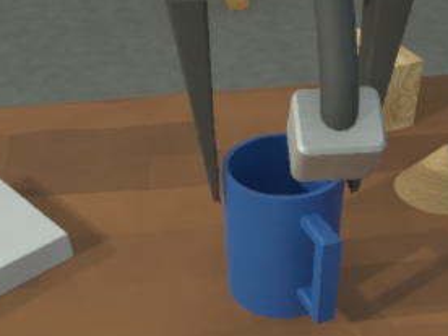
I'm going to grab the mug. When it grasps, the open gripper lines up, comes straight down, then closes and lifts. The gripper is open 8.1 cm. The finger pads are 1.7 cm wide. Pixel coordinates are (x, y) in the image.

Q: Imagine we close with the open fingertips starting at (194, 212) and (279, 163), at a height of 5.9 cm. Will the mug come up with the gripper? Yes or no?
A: No
